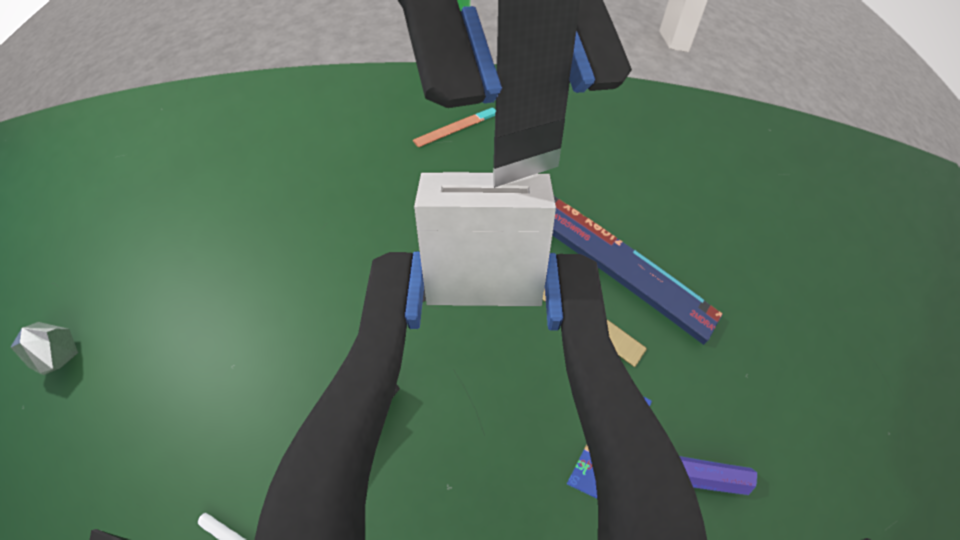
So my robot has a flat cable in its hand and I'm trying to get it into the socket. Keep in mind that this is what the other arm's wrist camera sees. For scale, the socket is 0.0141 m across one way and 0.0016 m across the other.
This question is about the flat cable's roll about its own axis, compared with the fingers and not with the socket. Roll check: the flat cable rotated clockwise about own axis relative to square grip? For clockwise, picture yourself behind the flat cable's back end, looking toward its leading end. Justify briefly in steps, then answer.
Across its leading end, its midline runs from x=494, y=187 to x=557, y=165
Square in the fingers, that would run from x=491, y=183 to x=560, y=169
So it's rolled about 9° counterclockwise
Answer: No
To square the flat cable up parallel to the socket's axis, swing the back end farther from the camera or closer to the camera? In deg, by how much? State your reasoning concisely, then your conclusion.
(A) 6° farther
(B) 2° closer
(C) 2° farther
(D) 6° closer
If it were straight, the flat cable would be seen about 57° from end-on
It's seen about 51° from end-on
Its back end leans 57 - 51 = 6° closer to the camera, so its leading end points farther from the camera
Answer: A
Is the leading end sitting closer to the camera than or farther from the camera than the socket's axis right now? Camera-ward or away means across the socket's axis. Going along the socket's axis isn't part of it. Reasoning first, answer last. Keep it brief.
Leading end at x=526, y=175, socket at x=485, y=188
Gap along the axis ≈ 0.5 mm
Pushed straight in, it lands at x=526, y=178
Its miss has a component of 12.7 px farther from the camera
Scale that way ≈ 3.34 px/mm
Offset = 12.7 / 3.34 = 3.8 mm
Answer: Farther
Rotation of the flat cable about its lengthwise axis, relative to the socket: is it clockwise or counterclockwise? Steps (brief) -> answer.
Across its leading end, its midline runs from x=494, y=187 to x=557, y=165
Matched to the socket, that would run from x=489, y=175 to x=563, y=177
So it's rolled about 29° counterclockwise
Answer: Counterclockwise
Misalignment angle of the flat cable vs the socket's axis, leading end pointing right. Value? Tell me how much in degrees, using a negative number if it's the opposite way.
-1
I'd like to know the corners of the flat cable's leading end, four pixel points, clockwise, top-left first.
x=493, y=186, x=556, y=165, x=557, y=166, x=494, y=187
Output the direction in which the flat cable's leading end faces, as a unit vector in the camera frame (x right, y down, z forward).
[0.00, 0.63, 0.78]
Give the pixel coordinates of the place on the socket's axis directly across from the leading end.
x=485, y=186
